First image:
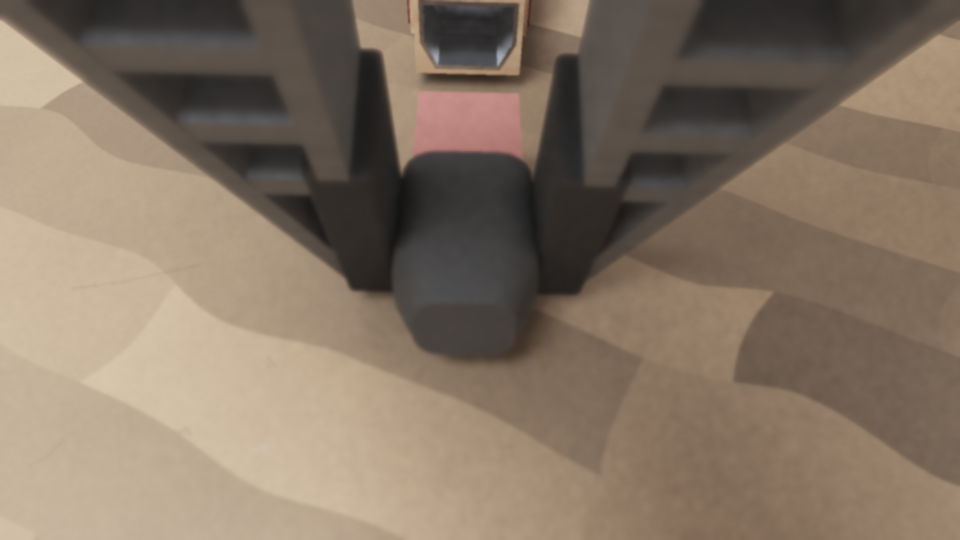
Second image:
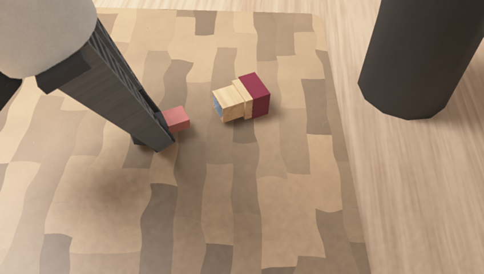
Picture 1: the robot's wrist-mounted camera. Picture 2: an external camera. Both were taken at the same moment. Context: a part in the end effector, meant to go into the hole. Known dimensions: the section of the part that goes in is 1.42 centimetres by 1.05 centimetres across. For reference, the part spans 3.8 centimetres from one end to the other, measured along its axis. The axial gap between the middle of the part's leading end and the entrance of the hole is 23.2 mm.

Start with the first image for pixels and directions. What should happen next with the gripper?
It's lined up and straight, so slide it straight in.
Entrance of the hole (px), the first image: (468, 36)
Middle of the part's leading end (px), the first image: (468, 121)
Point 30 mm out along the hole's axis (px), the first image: (465, 150)
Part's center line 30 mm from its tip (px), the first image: (465, 274)
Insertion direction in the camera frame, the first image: [0.00, -0.75, 0.66]
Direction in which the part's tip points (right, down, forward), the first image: [0.00, -0.75, 0.66]
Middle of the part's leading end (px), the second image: (186, 117)
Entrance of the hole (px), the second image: (217, 107)
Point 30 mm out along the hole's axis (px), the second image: (176, 120)
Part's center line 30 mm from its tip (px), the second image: (143, 131)
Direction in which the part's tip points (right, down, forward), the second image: [0.90, -0.32, 0.30]
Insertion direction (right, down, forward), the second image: [0.90, -0.32, 0.30]
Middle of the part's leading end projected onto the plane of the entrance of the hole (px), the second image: (217, 107)
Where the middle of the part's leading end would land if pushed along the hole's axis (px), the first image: (470, 36)
